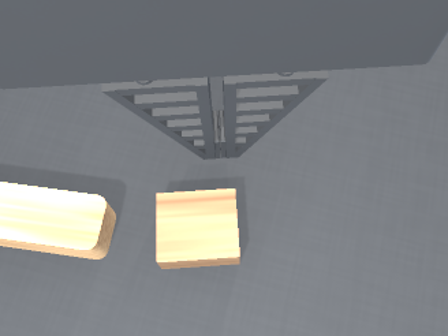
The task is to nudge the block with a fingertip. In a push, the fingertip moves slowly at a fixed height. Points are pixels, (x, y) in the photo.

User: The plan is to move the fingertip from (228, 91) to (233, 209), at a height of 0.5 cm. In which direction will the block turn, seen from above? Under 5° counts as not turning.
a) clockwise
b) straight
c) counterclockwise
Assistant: a
